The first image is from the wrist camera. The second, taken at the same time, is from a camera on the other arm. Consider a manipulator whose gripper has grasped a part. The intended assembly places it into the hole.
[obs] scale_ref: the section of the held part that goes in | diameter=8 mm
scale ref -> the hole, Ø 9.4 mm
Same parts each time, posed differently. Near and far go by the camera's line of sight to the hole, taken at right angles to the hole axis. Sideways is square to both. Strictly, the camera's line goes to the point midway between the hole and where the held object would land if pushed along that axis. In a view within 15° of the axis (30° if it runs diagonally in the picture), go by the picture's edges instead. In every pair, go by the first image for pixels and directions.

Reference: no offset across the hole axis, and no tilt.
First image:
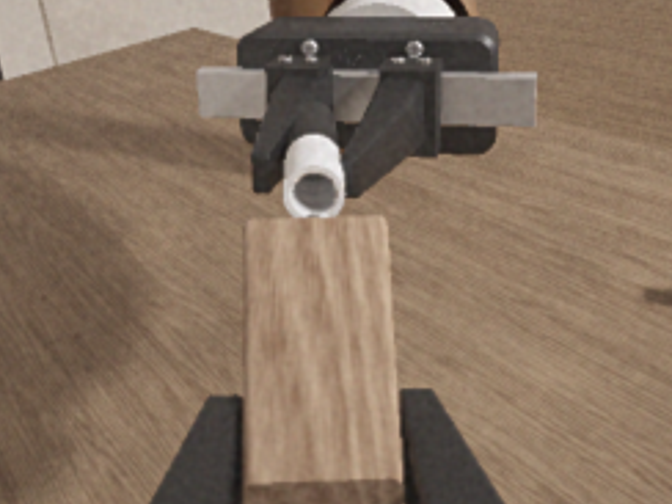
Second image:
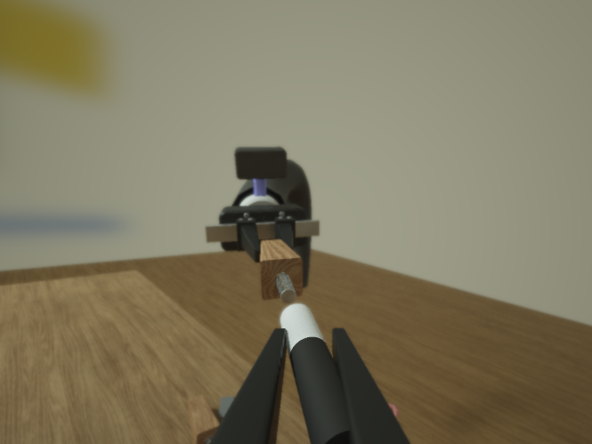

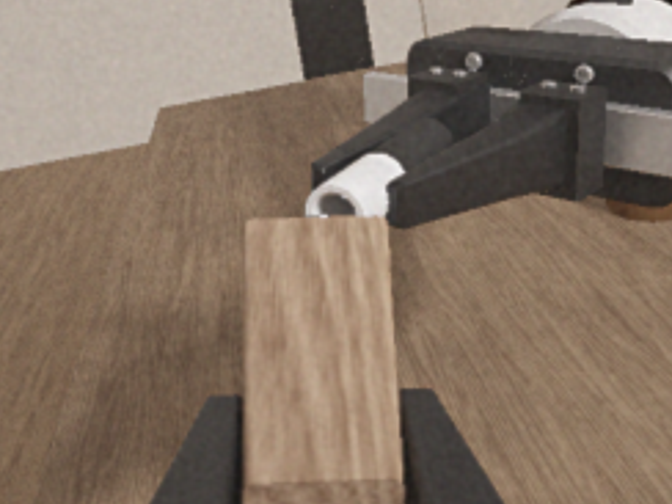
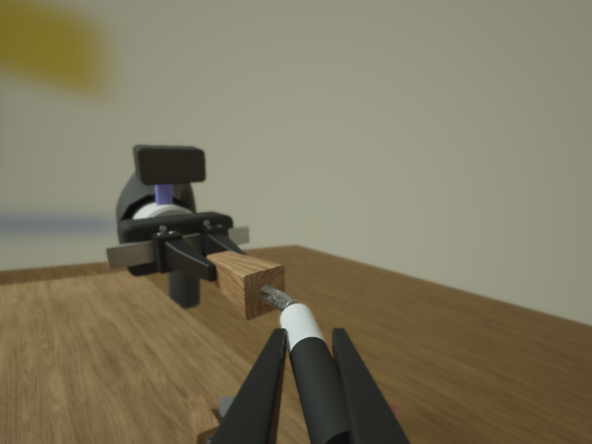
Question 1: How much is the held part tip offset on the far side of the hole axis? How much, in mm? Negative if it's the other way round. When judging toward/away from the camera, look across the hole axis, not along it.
0

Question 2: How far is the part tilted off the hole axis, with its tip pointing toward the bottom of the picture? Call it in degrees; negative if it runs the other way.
-18.3
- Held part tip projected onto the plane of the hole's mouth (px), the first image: (334, 216)
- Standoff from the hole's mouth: 9 mm

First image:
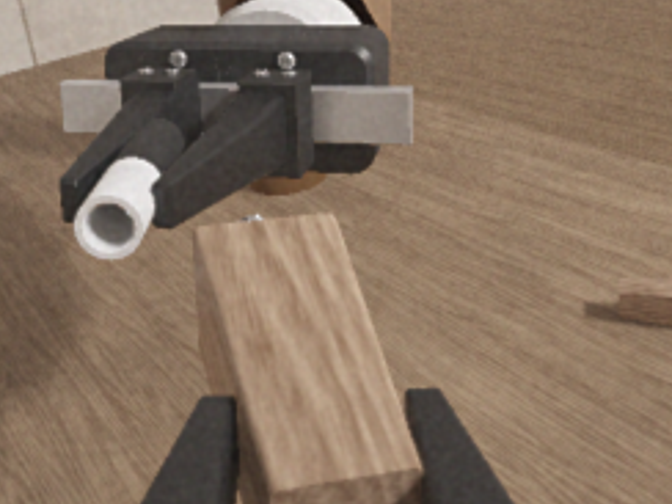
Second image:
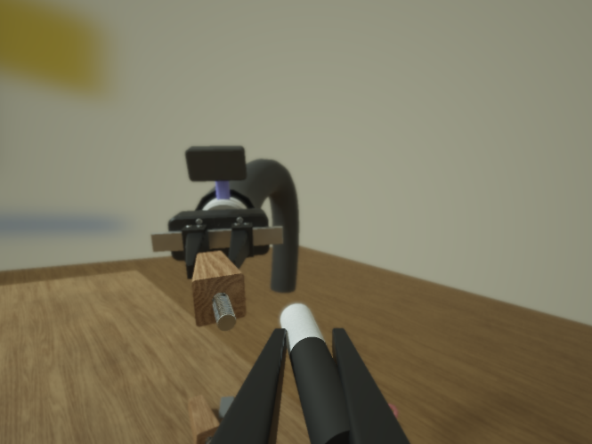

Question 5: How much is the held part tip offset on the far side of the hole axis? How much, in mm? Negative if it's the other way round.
-10

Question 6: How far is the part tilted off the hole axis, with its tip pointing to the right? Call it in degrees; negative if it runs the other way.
-9.8
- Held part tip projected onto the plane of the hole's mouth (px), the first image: (253, 225)
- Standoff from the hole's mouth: 4 mm

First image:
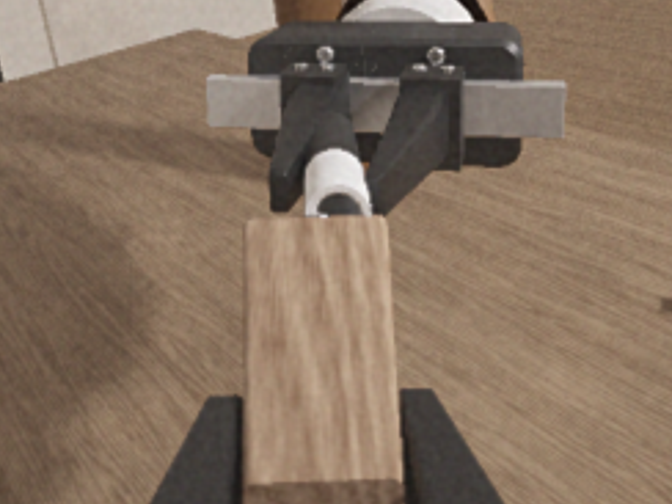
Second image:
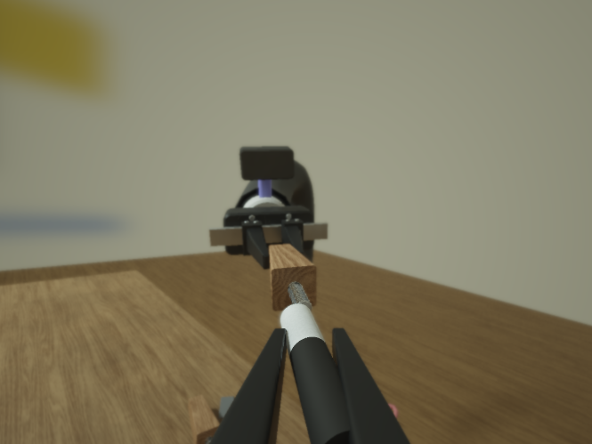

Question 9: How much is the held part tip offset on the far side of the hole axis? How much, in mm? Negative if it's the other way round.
0

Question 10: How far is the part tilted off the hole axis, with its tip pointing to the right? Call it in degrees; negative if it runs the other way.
0.0
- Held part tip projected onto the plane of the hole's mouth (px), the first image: (314, 218)
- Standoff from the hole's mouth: 7 mm
